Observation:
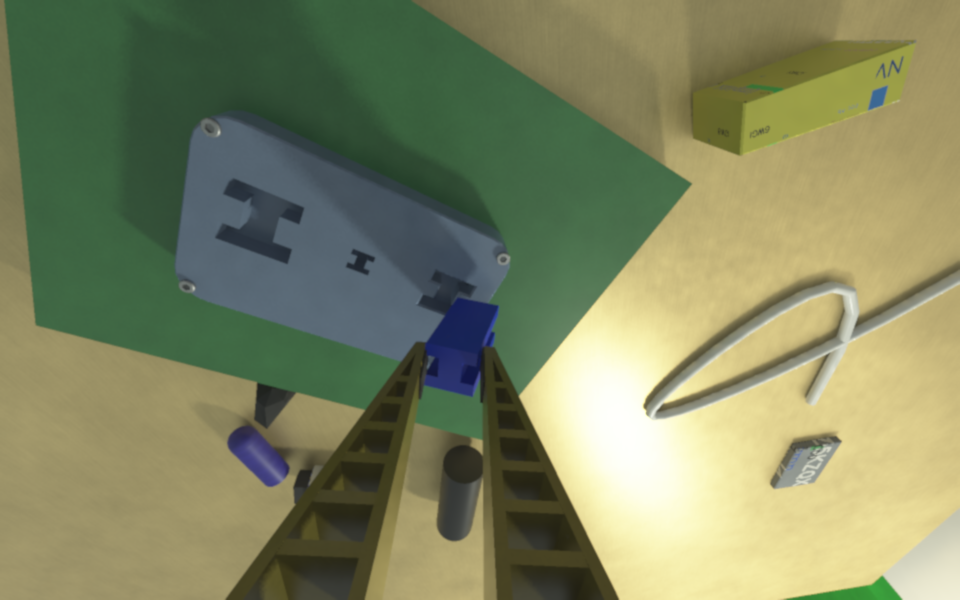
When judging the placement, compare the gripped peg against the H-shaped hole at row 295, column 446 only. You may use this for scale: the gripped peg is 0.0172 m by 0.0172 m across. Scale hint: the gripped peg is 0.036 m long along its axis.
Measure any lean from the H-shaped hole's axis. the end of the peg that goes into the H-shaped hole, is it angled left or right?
right
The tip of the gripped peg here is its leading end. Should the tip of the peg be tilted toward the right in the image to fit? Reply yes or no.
no
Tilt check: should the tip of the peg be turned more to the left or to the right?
left
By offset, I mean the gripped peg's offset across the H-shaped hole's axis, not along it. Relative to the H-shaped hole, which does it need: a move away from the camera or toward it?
toward
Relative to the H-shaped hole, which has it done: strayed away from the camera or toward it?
away
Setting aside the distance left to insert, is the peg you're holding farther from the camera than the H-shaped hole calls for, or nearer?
Farther
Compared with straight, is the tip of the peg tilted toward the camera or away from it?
The tip is tilted 10° away from the camera.
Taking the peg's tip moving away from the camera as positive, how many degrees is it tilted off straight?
10°
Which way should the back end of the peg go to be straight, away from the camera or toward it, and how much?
Away from the camera, 10 degrees.
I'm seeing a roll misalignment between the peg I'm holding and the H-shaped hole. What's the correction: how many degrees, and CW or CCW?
23° CW
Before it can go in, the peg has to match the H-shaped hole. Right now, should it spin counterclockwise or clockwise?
clockwise
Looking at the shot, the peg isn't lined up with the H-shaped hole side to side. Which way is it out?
Right
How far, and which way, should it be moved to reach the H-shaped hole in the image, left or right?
11.3 mm left
